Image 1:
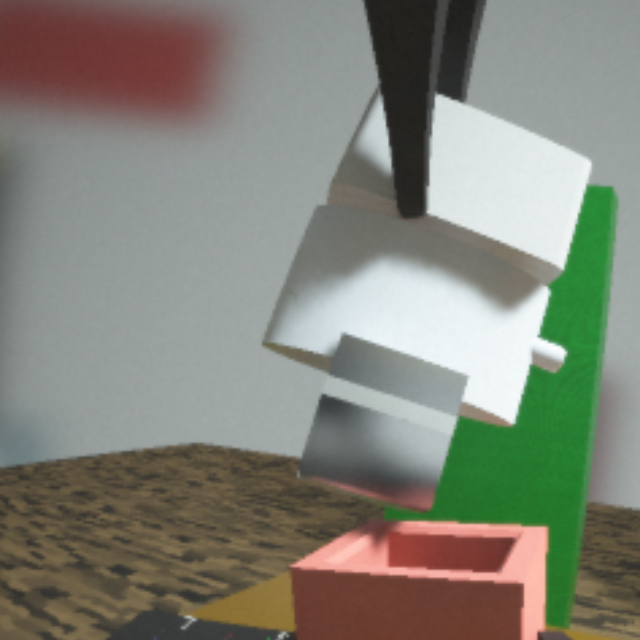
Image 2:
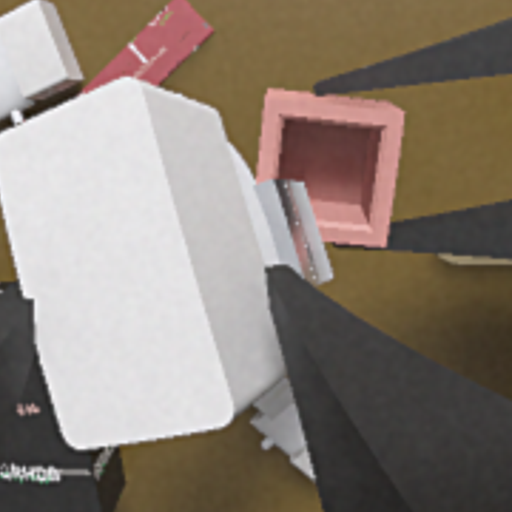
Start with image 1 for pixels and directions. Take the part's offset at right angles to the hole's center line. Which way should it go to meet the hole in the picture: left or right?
Right

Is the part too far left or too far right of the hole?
left

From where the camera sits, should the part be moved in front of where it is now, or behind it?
in front

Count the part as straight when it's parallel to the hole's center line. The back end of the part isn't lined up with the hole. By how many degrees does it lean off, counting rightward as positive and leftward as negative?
+17°

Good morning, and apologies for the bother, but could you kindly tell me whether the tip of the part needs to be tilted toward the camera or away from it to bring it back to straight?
Away

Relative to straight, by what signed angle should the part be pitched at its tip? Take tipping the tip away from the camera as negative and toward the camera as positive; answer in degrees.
-13°
